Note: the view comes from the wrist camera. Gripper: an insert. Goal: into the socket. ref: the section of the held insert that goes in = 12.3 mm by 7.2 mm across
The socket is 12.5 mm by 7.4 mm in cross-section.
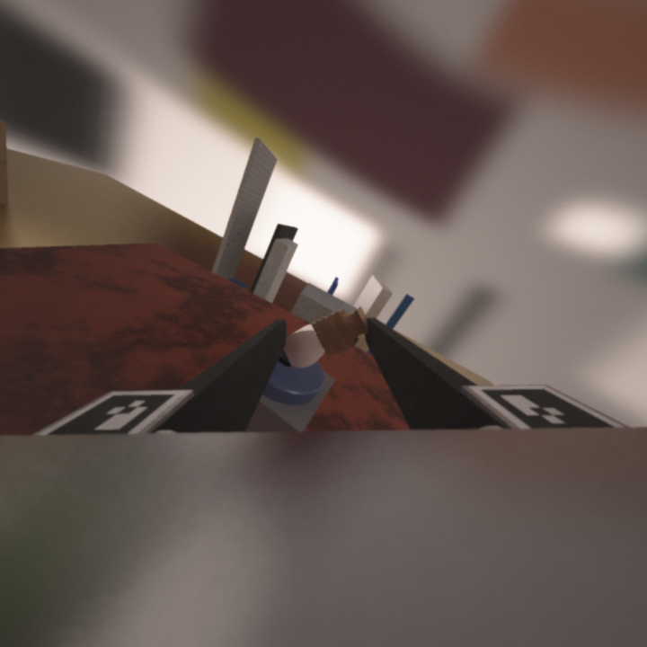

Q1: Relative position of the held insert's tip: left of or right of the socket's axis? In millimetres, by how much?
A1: left, 2 mm
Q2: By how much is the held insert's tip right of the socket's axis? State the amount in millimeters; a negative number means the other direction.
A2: -2
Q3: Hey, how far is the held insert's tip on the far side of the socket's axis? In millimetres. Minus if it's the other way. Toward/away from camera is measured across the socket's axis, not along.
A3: -3
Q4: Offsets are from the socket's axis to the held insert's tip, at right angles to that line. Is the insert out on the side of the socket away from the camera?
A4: No
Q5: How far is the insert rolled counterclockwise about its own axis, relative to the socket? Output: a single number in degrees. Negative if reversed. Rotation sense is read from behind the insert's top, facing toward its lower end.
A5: 1
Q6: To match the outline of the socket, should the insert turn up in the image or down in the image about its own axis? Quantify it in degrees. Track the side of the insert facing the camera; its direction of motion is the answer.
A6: up, 1 degree
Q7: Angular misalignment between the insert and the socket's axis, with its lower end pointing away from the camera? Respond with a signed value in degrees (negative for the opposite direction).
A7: 9
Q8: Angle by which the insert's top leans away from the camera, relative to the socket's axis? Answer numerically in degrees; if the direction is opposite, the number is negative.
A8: -9
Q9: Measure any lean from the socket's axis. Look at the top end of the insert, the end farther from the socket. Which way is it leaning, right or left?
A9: Right
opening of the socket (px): [283, 361]
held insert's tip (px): [283, 355]
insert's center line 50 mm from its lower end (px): [343, 328]
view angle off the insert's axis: 55 degrees
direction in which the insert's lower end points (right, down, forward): [-0.84, 0.39, 0.38]
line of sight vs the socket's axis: 56 degrees
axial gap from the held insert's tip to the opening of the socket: 7 mm
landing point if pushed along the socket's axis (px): [280, 362]
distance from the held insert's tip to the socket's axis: 3 mm
